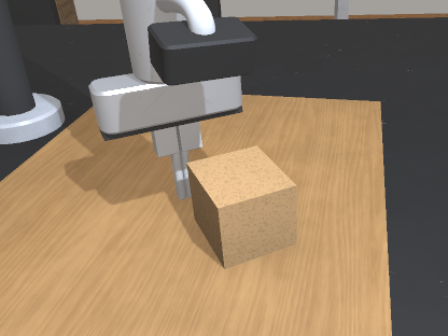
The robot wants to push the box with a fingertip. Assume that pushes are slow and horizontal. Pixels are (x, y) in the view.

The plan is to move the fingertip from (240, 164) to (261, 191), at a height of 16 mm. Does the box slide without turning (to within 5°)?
No.
